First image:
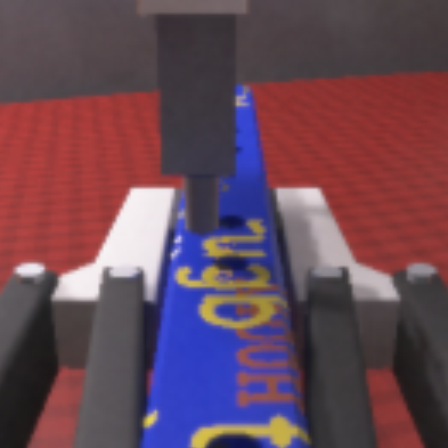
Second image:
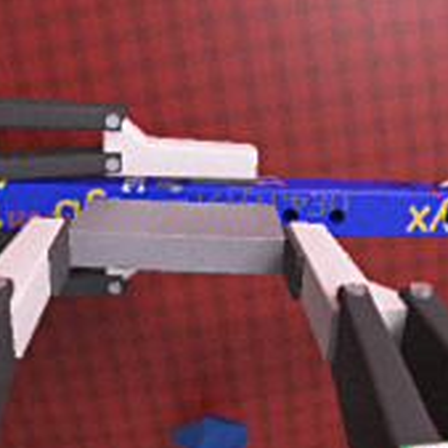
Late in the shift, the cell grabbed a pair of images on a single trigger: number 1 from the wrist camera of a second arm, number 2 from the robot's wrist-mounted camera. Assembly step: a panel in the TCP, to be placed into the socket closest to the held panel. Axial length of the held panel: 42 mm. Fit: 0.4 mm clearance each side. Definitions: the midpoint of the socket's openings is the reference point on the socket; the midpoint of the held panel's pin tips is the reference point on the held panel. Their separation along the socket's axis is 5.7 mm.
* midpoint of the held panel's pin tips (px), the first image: (205, 176)
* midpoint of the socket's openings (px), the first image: (230, 180)
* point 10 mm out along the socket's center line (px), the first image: (230, 132)
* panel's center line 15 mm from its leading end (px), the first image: (204, 95)
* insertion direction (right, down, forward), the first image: [0.00, 0.96, 0.28]
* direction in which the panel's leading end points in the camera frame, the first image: [0.01, 0.95, 0.33]
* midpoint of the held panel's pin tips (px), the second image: (182, 207)
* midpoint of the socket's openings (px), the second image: (225, 215)
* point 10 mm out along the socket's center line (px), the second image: (227, 224)
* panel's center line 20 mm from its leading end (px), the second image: (179, 226)
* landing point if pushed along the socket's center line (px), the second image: (182, 201)
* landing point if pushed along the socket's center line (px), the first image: (205, 206)
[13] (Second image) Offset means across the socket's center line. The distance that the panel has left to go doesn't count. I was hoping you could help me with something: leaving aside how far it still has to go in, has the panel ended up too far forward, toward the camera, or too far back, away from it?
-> forward
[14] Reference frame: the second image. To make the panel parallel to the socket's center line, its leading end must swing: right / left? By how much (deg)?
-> 2.9° left
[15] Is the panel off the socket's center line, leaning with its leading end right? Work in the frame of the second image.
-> yes
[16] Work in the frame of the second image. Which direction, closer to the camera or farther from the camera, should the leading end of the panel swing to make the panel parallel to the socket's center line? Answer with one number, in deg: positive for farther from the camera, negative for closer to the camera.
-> -0.9
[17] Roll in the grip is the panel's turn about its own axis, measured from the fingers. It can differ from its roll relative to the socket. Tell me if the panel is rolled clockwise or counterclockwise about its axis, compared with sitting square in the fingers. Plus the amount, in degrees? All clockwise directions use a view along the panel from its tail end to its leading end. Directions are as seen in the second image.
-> 0.0°
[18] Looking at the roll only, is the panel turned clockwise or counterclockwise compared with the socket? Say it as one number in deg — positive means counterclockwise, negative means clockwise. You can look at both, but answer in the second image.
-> 0.0
